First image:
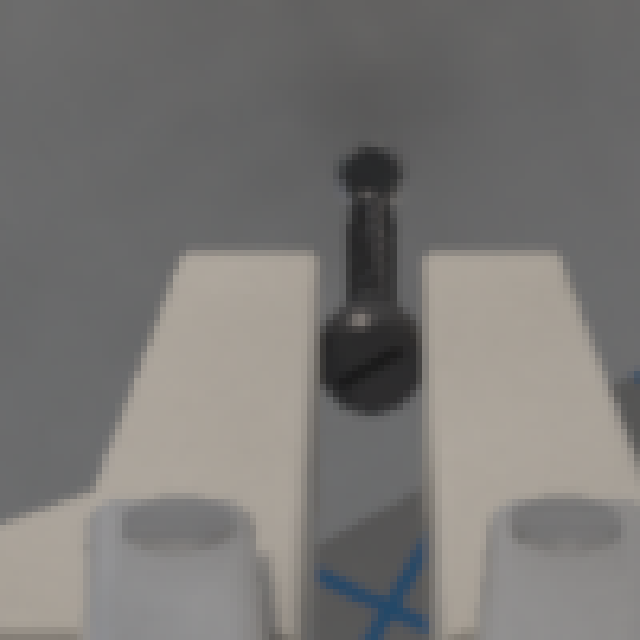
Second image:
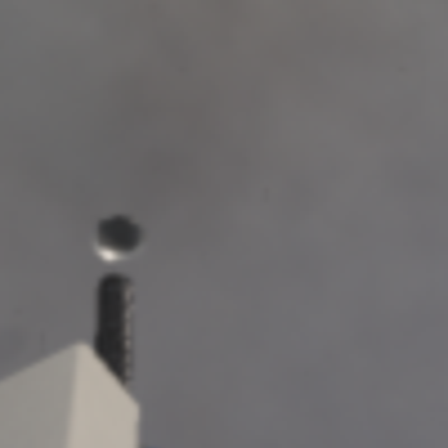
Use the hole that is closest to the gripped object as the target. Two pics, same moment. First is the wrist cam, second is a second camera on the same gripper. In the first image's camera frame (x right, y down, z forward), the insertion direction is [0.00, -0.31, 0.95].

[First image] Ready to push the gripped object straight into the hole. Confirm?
Yes. It's lined up and straight, so push it straight in.
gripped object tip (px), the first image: (371, 212)
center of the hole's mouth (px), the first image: (371, 178)
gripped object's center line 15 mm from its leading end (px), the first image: (371, 296)
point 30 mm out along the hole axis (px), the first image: (371, 349)
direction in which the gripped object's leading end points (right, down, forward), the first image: [0.00, -0.31, 0.95]
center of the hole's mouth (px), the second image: (118, 238)
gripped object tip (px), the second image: (115, 285)
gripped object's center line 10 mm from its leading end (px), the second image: (112, 364)
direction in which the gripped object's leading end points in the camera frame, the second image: [0.00, -0.60, 0.80]
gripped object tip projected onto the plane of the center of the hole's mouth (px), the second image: (117, 239)
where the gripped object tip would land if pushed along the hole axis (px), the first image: (371, 181)
